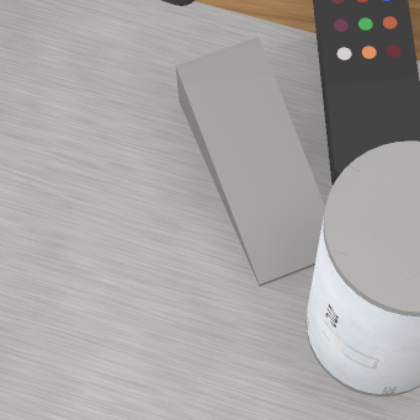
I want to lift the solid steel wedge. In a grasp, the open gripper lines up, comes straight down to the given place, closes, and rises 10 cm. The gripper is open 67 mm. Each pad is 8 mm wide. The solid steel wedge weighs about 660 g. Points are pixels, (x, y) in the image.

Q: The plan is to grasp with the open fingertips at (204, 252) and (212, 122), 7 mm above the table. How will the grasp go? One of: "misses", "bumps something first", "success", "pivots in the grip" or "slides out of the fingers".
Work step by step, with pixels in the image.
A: Way in: a finger hits the solid steel wedge at (205, 90).
Answer: bumps something first
